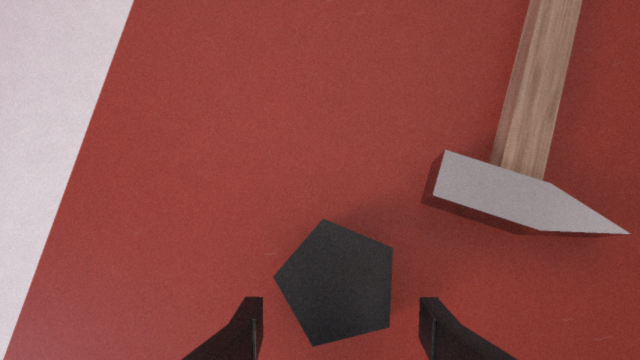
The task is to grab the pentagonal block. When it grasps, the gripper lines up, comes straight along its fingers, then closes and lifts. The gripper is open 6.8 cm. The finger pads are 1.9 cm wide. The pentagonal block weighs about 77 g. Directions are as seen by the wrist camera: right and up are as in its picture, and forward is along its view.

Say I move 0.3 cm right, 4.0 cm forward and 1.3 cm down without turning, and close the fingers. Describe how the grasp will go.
It's held firmly, and lifts cleanly.

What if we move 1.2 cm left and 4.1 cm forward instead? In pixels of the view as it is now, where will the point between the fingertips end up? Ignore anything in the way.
[315, 290]
